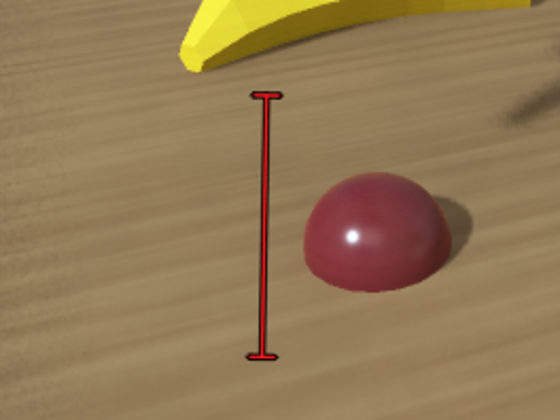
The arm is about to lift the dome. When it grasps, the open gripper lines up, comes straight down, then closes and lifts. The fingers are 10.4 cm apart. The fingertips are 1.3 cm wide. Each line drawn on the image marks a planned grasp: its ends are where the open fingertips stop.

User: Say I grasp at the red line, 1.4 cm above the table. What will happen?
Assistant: The fingers miss it, and close on air.
